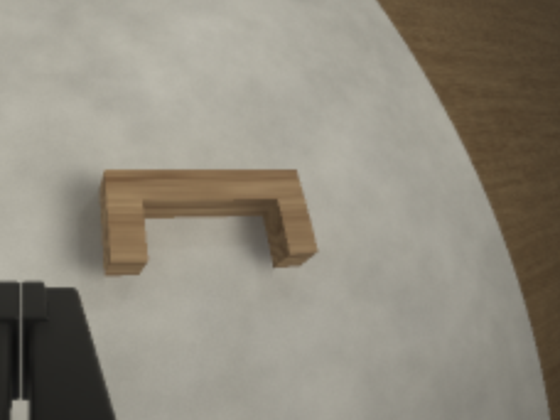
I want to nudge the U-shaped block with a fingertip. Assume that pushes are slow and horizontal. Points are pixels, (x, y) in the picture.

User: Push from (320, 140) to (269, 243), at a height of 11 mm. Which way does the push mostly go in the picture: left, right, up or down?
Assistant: down

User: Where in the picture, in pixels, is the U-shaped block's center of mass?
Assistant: (207, 209)

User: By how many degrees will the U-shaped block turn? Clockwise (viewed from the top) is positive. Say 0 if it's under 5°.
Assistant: 34
